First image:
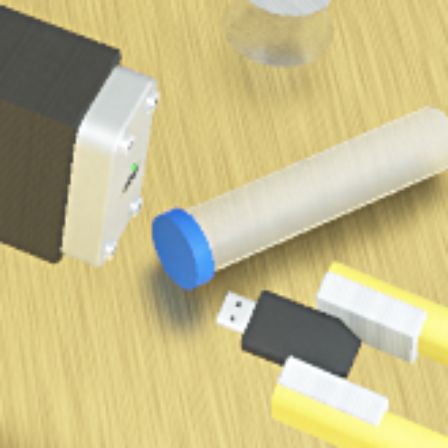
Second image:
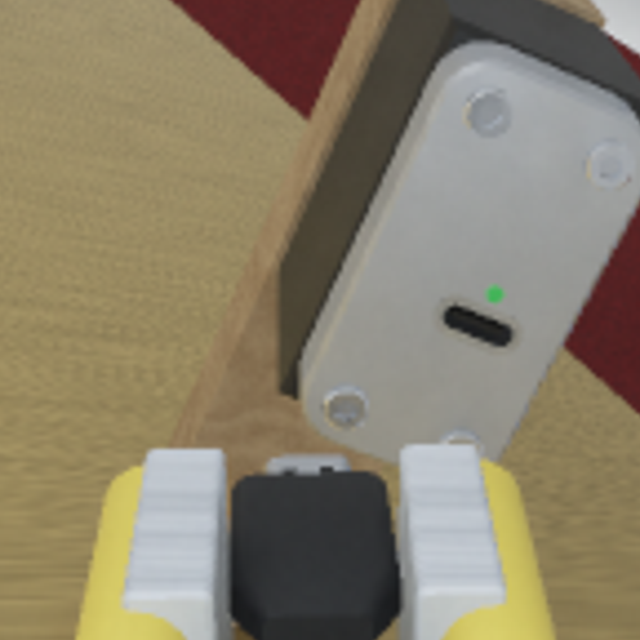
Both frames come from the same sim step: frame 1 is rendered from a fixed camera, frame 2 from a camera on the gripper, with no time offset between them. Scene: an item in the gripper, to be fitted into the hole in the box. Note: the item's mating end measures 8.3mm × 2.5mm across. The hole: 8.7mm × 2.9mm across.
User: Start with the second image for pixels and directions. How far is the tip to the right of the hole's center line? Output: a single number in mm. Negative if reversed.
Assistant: -20.0
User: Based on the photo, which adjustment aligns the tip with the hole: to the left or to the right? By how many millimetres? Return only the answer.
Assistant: right, 20.0 mm
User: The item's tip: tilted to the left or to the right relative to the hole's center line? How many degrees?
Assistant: left, 1°
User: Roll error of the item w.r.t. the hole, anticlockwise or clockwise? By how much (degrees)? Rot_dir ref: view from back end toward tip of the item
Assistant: anticlockwise, 24°
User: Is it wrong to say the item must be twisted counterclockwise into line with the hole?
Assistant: Yes
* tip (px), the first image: x=222, y=307
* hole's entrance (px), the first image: x=131, y=178
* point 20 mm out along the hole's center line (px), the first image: x=212, y=210
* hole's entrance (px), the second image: x=478, y=325
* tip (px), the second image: x=307, y=466
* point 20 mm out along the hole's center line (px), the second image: x=498, y=399
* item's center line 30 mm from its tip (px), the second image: x=317, y=627
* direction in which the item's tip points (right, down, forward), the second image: [-0.04, -0.46, 0.89]
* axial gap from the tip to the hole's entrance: 30.7 mm
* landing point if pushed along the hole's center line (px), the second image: x=303, y=343
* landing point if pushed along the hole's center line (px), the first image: x=96, y=256
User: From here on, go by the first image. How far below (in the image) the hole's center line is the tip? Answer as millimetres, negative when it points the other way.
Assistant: 19.8
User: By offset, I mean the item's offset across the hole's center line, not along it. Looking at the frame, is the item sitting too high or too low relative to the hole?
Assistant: Too low
